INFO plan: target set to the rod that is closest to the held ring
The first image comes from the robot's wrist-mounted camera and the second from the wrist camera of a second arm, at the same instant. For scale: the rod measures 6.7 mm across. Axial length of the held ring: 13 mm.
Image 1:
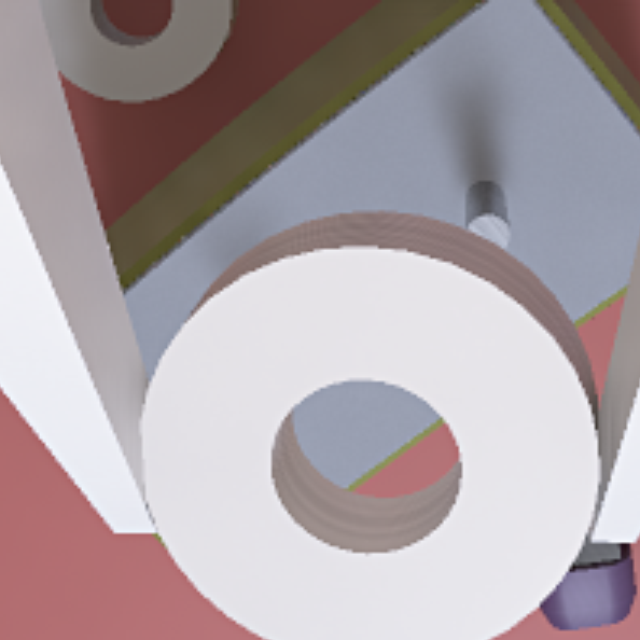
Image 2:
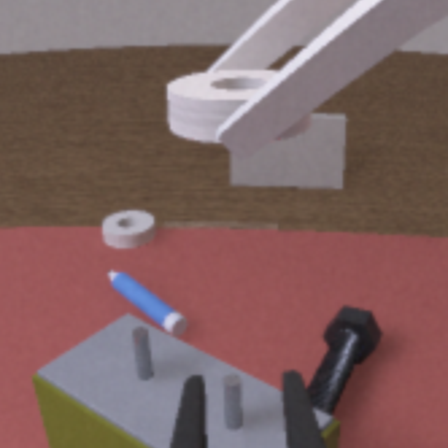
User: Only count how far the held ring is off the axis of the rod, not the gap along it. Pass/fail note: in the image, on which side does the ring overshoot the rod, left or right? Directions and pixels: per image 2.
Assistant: Right

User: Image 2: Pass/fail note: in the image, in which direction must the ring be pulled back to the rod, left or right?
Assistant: Left

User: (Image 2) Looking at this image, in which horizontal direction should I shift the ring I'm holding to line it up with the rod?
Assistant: To the left.

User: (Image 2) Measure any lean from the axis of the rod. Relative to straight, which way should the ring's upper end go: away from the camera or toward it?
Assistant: Its upper end should go toward the camera.

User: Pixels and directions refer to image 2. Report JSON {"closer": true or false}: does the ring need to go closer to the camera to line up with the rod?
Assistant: {"closer": true}

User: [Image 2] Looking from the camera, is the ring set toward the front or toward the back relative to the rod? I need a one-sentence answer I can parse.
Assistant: It is set toward the back.
